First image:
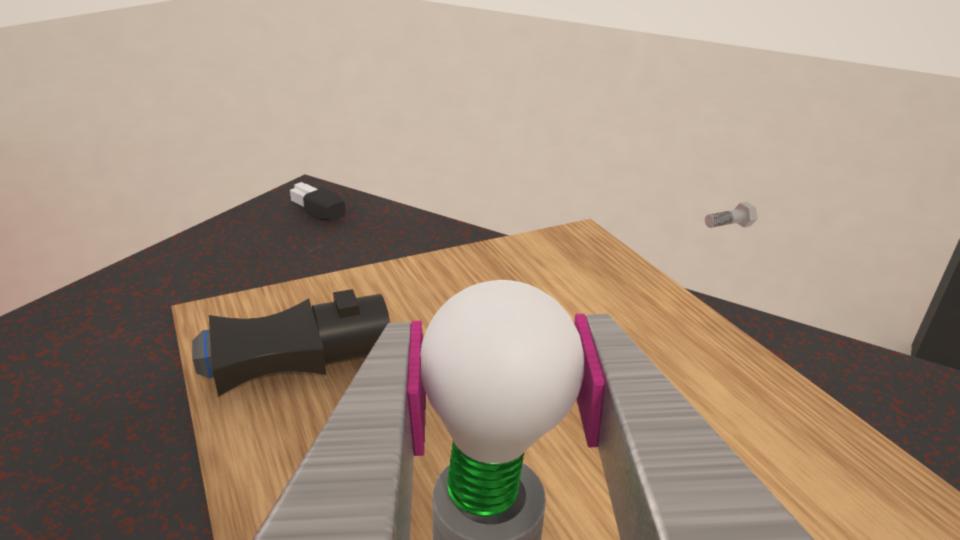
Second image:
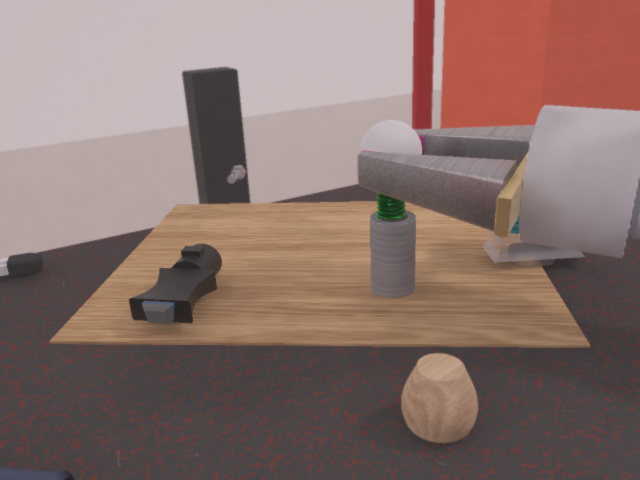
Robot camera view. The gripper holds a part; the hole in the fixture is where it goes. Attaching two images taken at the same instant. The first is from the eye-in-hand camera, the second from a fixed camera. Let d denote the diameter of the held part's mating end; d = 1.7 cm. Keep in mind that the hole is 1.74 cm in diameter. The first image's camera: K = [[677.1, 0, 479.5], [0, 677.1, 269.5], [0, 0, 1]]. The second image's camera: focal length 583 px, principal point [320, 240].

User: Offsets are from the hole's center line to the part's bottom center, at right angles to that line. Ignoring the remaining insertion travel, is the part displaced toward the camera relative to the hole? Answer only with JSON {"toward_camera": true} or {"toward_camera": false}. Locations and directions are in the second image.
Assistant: {"toward_camera": true}

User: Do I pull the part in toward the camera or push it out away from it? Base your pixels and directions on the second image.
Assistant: Push it out away from the camera, 1.6 mm.

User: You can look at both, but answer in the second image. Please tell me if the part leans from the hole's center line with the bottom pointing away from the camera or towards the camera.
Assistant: Towards

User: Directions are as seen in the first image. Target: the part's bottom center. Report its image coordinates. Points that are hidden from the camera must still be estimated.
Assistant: [481, 490]

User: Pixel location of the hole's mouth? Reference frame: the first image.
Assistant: [489, 493]

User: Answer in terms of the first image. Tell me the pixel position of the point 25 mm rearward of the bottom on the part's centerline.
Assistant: [494, 408]

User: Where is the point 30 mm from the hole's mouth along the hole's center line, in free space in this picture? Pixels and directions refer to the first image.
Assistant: [494, 397]

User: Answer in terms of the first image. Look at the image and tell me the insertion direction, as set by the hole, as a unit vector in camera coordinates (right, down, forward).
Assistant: [-0.03, 0.86, 0.52]

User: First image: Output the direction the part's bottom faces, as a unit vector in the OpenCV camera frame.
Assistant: [-0.11, 0.87, 0.48]

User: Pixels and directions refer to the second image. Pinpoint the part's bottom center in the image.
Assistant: [391, 216]

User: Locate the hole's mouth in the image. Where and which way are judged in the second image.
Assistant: [392, 216]

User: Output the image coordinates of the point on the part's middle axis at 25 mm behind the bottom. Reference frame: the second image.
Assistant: [390, 173]

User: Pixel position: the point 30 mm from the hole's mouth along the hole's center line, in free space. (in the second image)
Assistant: [393, 166]

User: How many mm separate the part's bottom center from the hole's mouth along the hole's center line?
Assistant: 0.8 mm

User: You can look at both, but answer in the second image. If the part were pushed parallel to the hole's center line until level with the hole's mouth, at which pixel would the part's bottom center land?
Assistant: [391, 217]

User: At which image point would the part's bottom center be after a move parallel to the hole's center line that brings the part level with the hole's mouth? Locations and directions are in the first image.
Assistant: [481, 492]
